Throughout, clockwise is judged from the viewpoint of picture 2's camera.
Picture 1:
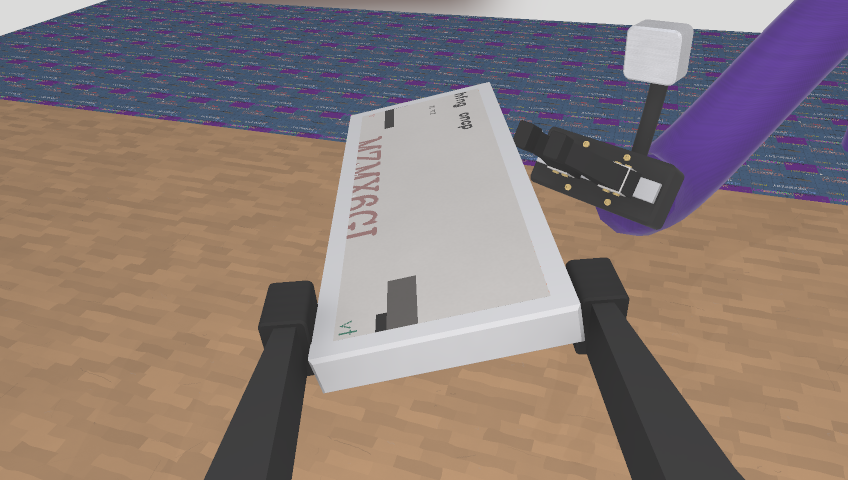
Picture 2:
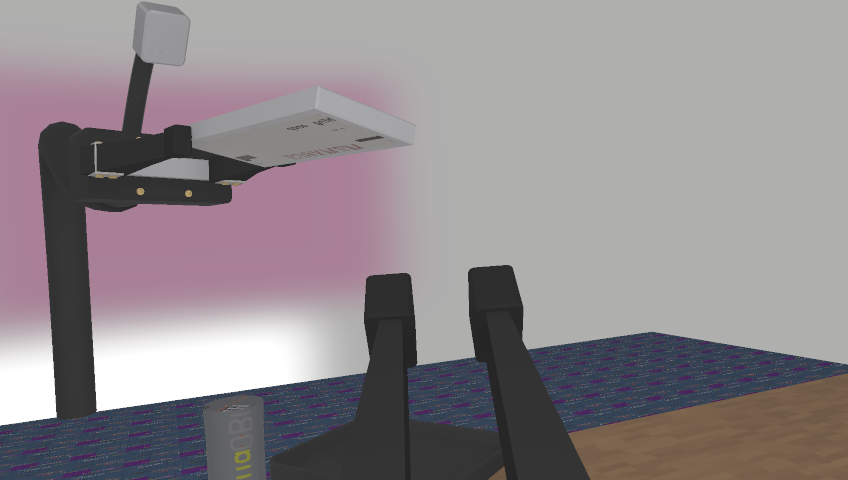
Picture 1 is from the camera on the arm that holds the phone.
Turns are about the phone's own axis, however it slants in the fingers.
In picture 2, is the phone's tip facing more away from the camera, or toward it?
Toward
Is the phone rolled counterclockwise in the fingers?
No
